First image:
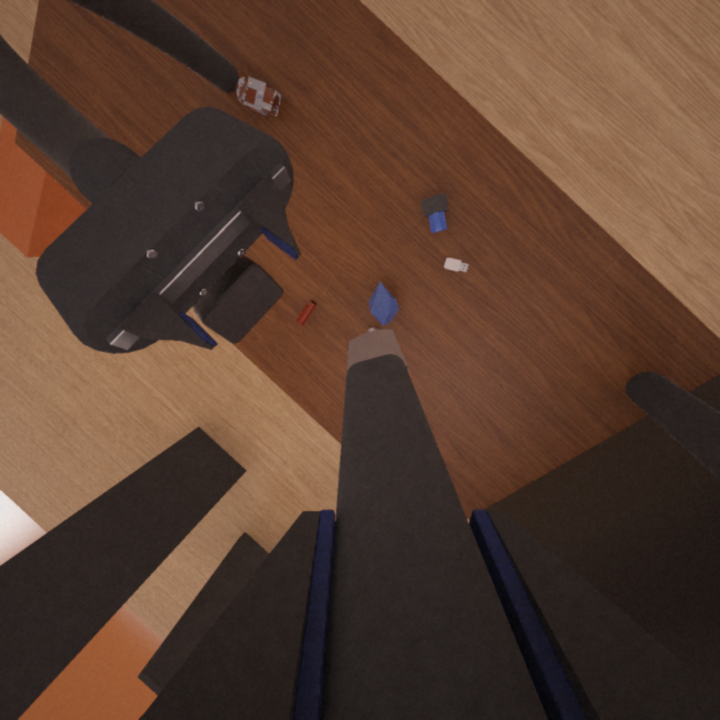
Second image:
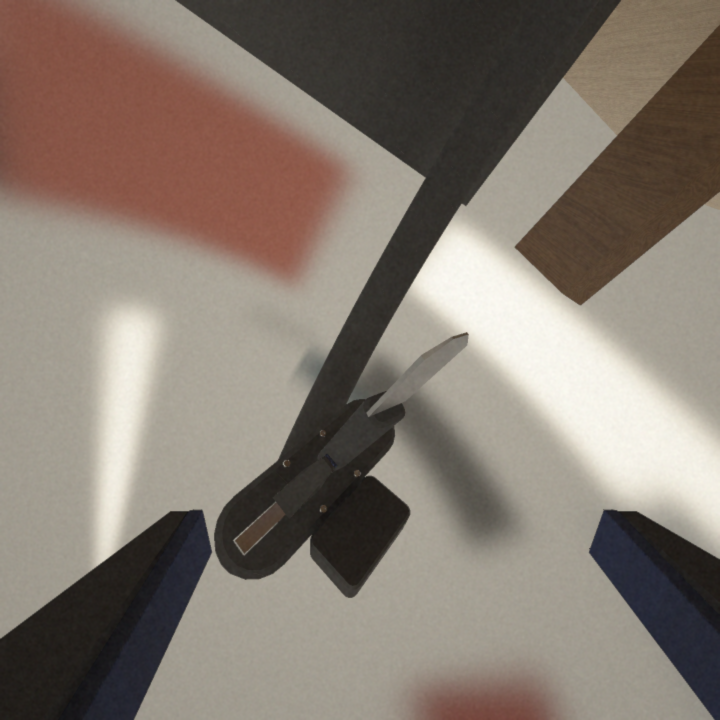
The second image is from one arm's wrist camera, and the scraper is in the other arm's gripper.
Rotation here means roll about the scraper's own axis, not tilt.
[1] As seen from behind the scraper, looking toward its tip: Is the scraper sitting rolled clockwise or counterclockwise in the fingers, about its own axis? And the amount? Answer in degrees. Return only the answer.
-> 16.3° counterclockwise

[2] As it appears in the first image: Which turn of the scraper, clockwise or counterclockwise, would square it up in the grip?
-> clockwise
